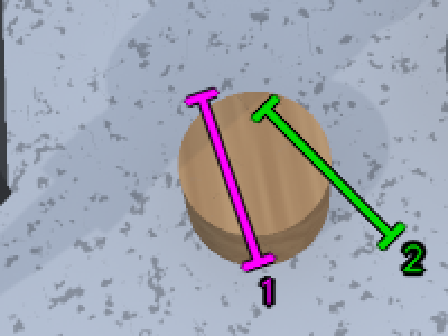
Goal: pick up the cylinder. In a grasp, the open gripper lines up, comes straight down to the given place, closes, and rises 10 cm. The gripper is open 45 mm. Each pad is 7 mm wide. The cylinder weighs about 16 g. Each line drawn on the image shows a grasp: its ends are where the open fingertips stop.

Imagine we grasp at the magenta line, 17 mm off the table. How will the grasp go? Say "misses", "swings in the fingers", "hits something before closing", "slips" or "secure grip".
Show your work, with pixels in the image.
Open fingertips: (201, 97) and (258, 262)
Way in: clear.
The fingers overlap it by 9 mm from their tips.
Width at the pads: 35 mm
Once gripped, the pads press on it about 5° from head-on.
Weight: about 16 g
Center of mass: (256, 180), 6 mm horizontally from the middle of where it's gripped
The pads can hold that.
Answer: secure grip
